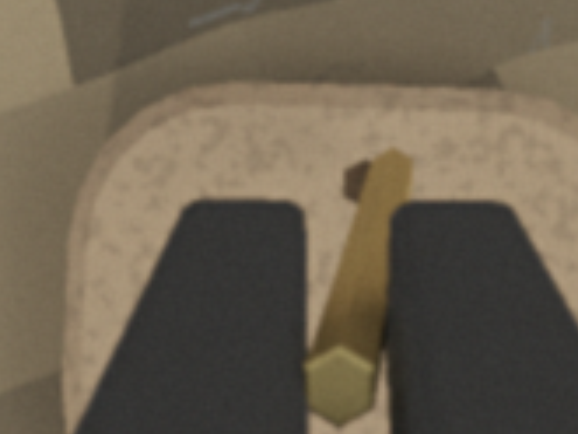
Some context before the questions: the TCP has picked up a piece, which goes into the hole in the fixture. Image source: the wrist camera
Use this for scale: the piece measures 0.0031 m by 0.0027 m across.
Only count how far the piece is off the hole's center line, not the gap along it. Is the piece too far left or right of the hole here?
right
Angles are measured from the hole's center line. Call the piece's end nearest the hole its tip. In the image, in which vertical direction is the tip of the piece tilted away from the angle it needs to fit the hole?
Up
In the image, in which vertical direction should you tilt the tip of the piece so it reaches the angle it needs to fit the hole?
Down
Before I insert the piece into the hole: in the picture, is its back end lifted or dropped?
Dropped
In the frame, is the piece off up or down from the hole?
up
